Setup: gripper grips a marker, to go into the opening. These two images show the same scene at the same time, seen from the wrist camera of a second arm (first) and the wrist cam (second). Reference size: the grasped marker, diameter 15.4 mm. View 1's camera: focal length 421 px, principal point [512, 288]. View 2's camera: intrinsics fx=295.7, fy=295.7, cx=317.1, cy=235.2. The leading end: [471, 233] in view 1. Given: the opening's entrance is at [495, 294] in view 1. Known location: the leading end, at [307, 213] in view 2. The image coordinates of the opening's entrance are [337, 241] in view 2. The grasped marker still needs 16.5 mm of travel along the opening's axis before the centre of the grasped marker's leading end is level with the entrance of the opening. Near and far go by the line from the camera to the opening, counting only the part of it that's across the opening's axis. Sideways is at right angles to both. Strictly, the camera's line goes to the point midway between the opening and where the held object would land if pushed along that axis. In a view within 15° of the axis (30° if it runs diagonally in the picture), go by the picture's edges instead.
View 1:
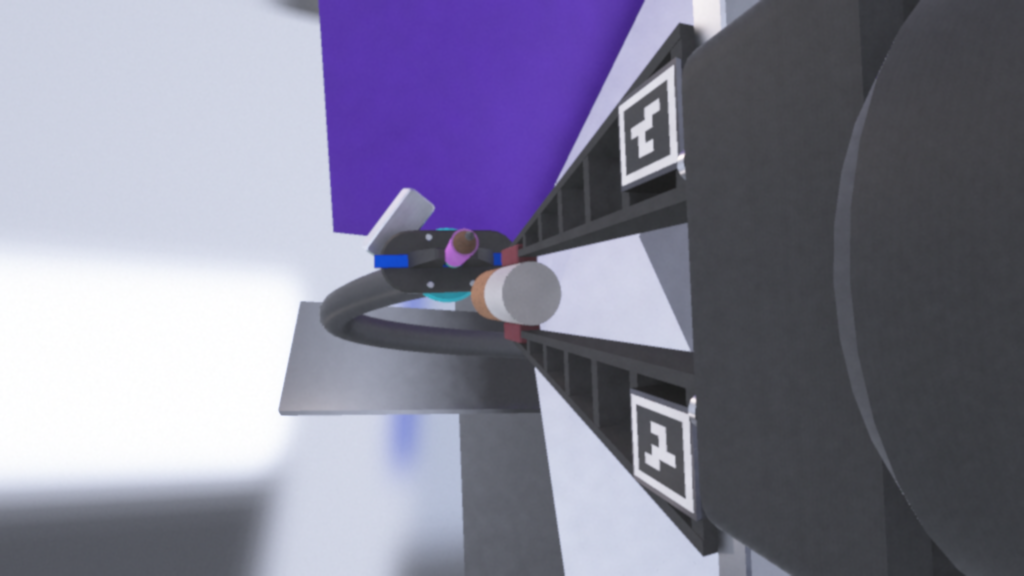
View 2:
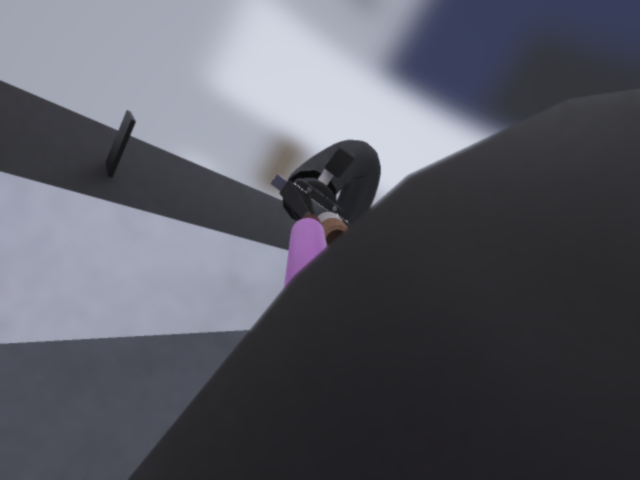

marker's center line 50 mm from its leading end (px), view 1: [461, 246]
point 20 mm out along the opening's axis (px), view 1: [483, 295]
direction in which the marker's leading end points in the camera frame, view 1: [0.21, -0.03, -0.98]
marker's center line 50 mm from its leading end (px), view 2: [308, 248]
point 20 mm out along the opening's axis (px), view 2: [343, 251]
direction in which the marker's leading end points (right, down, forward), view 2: [-0.04, -0.36, 0.93]
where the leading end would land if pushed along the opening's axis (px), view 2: [305, 207]
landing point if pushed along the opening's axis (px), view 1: [480, 227]
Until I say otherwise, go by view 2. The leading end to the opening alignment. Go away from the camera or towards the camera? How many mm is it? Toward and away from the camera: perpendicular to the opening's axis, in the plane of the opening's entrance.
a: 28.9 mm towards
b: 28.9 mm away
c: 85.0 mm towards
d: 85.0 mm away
b
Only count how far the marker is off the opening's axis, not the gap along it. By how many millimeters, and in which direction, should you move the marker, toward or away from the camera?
28.9 mm away from the camera
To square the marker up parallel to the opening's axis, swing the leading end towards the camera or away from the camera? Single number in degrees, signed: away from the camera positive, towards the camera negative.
3.3
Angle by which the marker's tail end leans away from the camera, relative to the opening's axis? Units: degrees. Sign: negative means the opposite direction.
3.3
